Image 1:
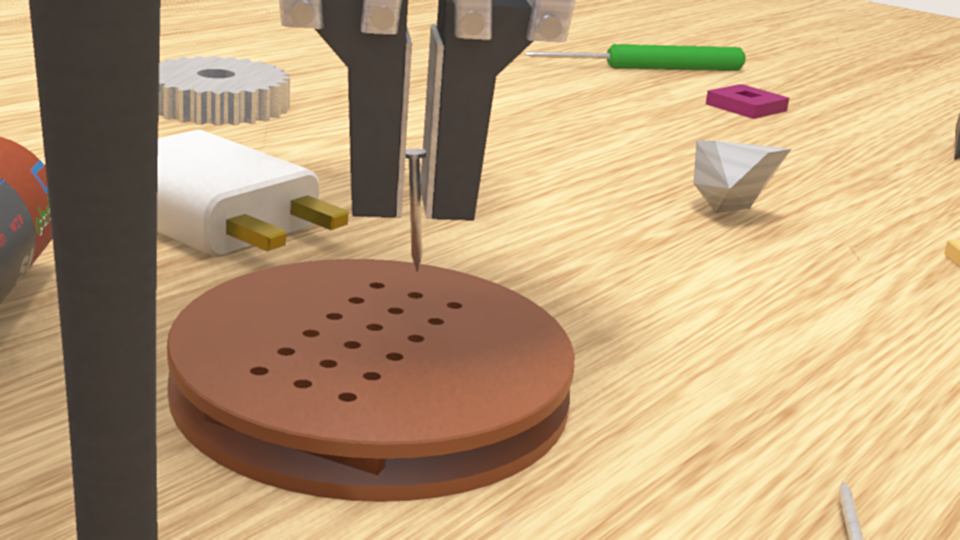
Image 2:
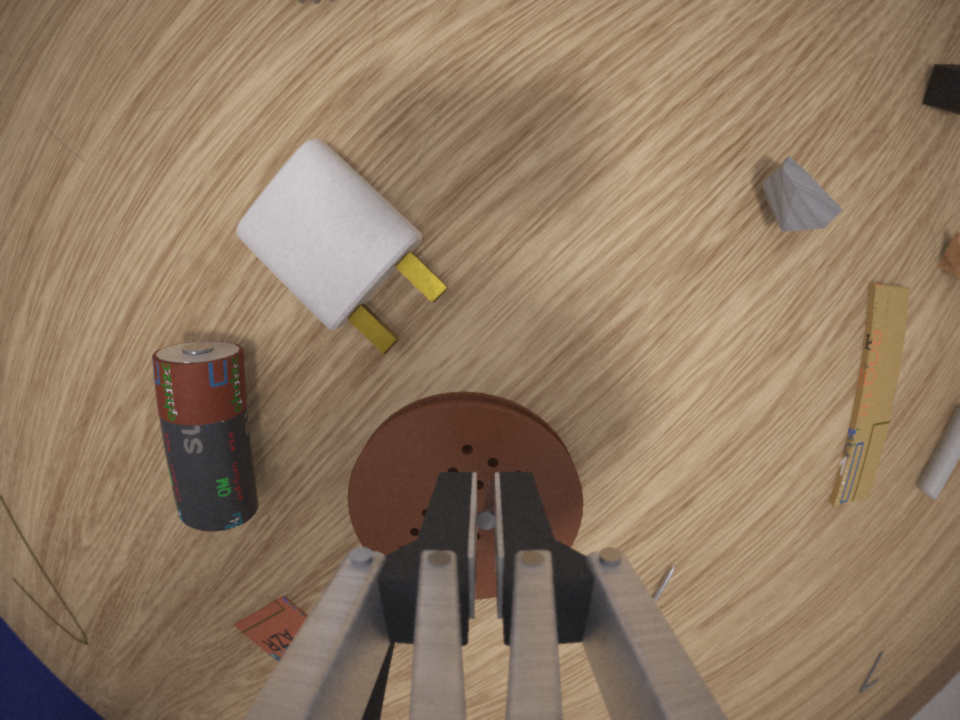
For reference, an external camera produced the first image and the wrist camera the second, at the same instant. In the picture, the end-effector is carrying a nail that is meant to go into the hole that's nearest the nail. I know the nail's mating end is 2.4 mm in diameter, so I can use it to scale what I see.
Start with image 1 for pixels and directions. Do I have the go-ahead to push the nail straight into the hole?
No. Swing the nail's back end 5 deg to the right and 4 deg nearer to the camera, pivoting on its leading end. Shift the nail 2.4 mm further from the camera. Then slide it straight in.
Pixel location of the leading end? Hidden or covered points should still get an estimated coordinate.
(417, 271)
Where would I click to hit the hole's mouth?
(415, 295)
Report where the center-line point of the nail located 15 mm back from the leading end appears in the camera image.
(415, 204)
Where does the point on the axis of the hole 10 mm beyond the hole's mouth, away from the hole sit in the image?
(418, 253)
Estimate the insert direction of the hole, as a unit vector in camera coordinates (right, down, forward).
[-0.08, 0.92, 0.39]
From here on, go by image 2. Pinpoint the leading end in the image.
(492, 479)
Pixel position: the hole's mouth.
(493, 462)
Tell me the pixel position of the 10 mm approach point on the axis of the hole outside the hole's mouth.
(493, 477)
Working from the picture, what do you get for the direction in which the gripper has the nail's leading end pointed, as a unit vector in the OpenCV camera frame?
[0.08, -0.15, 0.98]
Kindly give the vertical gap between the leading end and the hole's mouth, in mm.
6.8
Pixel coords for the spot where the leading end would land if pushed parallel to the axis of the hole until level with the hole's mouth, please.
(492, 469)
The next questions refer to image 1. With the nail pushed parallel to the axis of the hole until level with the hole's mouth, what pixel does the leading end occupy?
(415, 299)
